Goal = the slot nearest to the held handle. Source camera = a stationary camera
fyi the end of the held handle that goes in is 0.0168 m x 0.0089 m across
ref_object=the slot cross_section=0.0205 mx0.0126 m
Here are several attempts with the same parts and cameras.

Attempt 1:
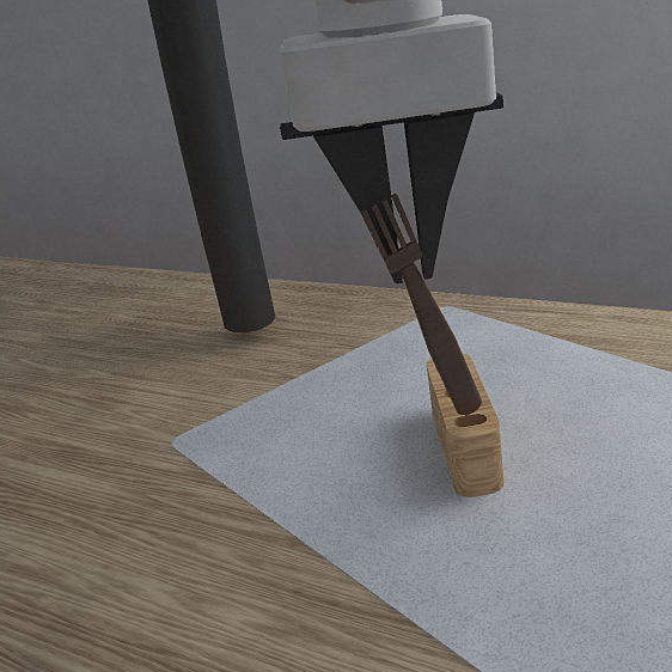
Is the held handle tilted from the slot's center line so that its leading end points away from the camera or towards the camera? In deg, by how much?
away, 18°
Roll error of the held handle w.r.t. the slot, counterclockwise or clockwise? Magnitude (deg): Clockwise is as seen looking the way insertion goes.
counterclockwise, 11°
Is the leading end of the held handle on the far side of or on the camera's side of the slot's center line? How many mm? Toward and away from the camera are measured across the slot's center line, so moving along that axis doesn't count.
camera's side, 4.7 mm
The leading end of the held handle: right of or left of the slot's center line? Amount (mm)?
right, 1.1 mm
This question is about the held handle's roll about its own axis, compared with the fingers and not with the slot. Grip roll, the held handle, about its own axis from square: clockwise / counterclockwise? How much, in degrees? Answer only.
counterclockwise, 13°
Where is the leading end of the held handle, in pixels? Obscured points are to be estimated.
[471, 409]
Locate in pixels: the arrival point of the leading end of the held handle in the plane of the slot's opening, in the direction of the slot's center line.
[472, 424]
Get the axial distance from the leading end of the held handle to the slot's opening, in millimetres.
10.2 mm

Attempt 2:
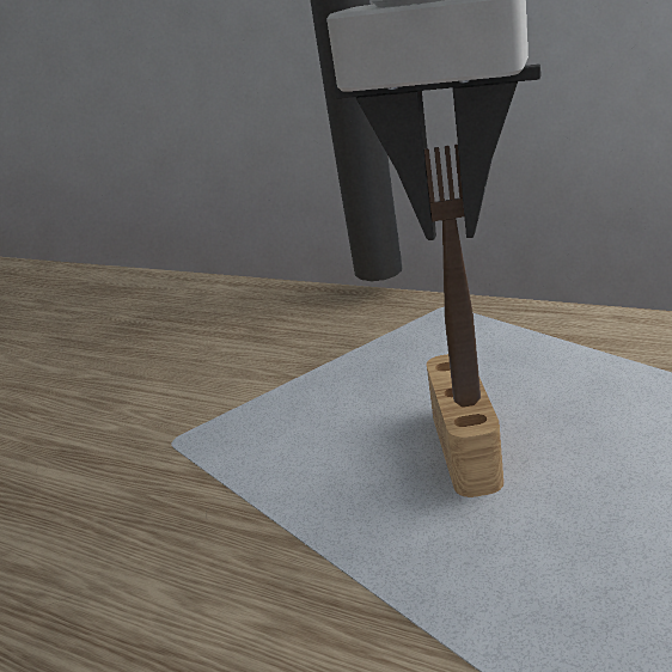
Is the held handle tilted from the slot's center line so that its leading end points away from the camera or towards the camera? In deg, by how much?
0°
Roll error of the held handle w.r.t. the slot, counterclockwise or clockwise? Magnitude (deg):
0°
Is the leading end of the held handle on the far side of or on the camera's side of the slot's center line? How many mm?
far side, 1.6 mm
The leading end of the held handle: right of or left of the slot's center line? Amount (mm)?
left, 0.5 mm
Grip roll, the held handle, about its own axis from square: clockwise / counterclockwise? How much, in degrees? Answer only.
counterclockwise, 18°
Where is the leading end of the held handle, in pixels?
[467, 404]
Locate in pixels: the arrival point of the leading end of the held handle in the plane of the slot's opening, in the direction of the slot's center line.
[469, 419]
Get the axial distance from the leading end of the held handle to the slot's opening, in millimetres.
10.7 mm

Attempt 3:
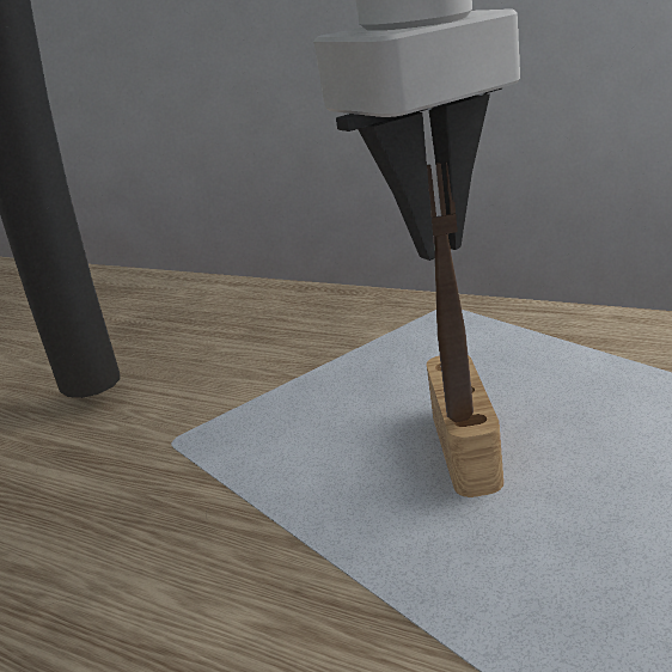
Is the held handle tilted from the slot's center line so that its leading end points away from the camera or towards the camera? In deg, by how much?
towards, 2°
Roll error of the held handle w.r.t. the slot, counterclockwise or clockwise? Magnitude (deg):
counterclockwise, 6°
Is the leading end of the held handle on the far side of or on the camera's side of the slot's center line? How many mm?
camera's side, 0.8 mm
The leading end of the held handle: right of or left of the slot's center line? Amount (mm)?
left, 5.7 mm
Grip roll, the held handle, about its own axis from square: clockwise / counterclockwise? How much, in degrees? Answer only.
clockwise, 27°
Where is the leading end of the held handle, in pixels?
[460, 419]
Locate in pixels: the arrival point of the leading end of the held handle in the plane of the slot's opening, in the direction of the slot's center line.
[461, 421]
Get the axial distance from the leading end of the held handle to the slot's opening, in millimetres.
1.9 mm

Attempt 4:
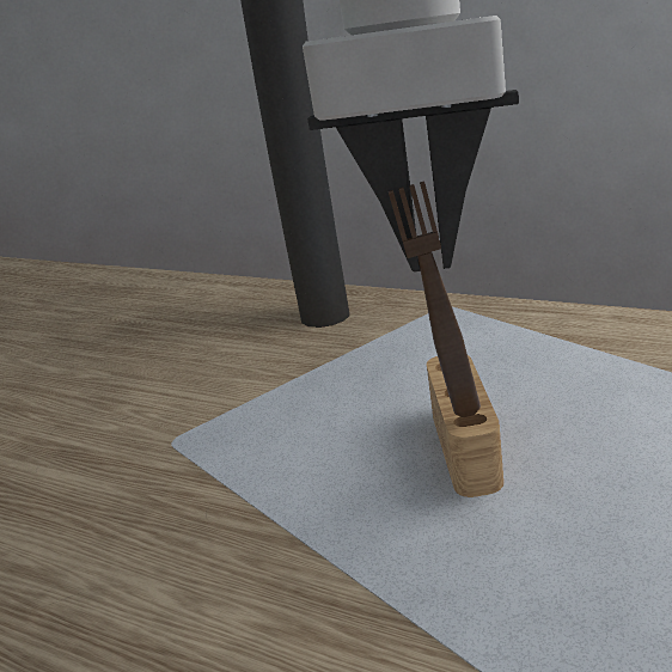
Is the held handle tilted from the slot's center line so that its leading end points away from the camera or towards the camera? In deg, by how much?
away, 11°
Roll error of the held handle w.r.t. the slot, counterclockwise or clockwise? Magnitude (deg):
clockwise, 2°
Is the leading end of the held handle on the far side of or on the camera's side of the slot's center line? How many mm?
far side, 2.3 mm
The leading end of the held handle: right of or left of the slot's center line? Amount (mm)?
left, 0.7 mm
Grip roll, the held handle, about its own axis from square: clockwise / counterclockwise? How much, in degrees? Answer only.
counterclockwise, 8°
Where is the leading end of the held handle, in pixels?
[468, 413]
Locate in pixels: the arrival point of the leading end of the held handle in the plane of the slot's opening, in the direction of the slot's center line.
[468, 418]
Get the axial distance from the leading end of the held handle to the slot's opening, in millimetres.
3.6 mm

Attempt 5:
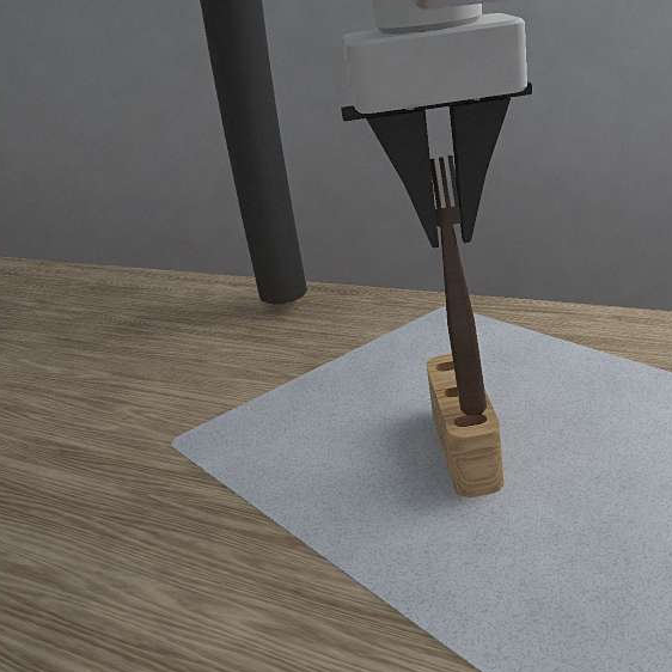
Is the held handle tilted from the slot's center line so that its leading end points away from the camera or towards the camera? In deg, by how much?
towards, 14°
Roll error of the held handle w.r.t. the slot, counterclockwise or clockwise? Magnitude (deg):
clockwise, 20°
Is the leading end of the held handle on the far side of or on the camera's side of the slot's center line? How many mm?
far side, 5.3 mm
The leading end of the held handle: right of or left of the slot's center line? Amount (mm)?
right, 3.0 mm
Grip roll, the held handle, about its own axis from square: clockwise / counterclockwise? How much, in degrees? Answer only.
clockwise, 20°
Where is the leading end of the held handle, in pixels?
[474, 414]
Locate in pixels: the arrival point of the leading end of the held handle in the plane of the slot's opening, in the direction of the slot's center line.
[474, 415]
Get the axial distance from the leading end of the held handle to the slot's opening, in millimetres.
1.0 mm

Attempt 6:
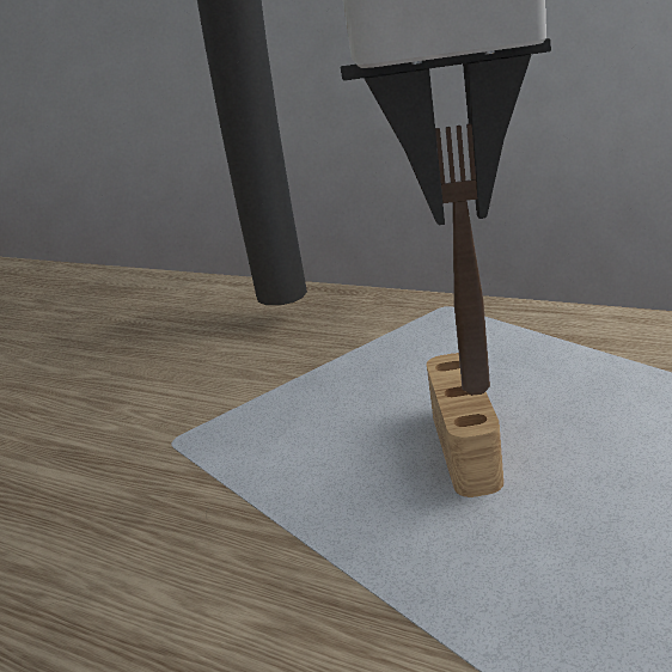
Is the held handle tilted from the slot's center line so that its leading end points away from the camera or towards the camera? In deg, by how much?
0°
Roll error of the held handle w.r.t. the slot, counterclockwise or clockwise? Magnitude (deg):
clockwise, 3°
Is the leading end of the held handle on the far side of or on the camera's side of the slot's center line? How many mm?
camera's side, 3.4 mm
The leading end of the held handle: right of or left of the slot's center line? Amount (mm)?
right, 5.4 mm
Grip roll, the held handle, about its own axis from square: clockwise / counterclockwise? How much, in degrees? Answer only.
clockwise, 3°
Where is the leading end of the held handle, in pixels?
[476, 392]
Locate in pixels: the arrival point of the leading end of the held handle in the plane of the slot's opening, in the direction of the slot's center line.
[479, 422]
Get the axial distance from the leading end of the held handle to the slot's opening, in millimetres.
20.9 mm

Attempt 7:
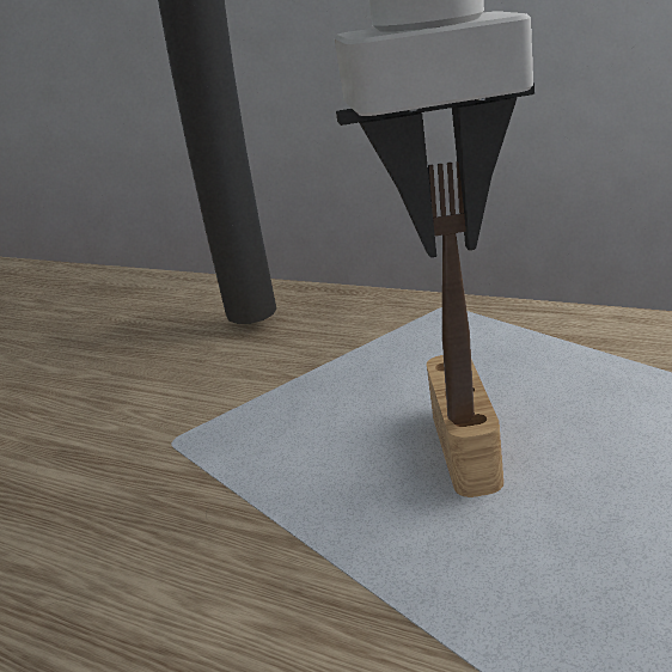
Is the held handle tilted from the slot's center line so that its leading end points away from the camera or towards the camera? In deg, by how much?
towards, 5°
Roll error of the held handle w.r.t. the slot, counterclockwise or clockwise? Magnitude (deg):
counterclockwise, 10°
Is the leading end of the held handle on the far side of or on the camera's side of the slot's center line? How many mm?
camera's side, 1.4 mm
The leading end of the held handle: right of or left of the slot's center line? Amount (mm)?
left, 5.5 mm
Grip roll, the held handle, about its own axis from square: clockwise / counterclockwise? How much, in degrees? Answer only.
counterclockwise, 5°
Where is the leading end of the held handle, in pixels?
[461, 421]
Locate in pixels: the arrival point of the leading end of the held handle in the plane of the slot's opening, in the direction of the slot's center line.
[461, 422]
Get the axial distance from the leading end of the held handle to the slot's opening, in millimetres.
0.6 mm

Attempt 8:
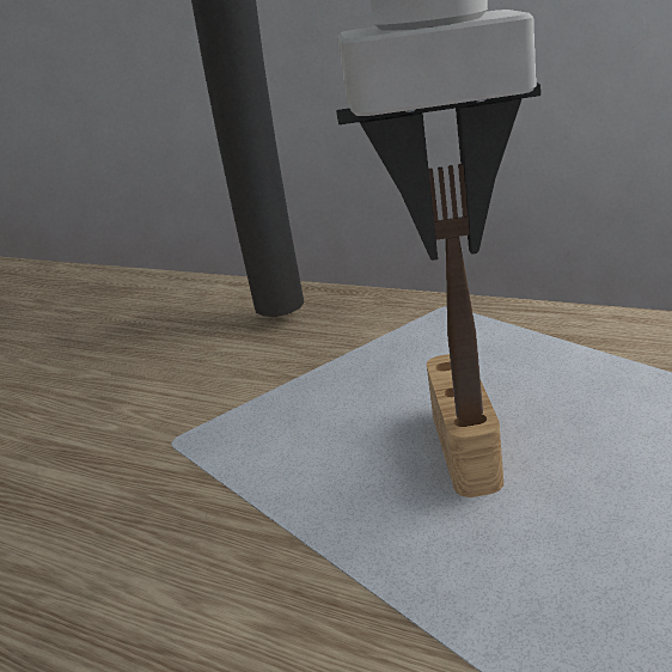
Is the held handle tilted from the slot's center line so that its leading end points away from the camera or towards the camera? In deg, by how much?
0°
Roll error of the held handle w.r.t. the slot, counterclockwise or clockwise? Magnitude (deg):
0°
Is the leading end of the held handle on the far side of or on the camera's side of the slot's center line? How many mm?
0.0 mm
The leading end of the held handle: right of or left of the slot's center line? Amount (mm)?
0.0 mm
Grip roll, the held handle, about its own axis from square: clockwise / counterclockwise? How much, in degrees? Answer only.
0°
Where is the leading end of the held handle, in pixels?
[470, 419]
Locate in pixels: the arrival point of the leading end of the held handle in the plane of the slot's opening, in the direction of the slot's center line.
[470, 420]
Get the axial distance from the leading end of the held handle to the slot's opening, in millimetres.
0.9 mm
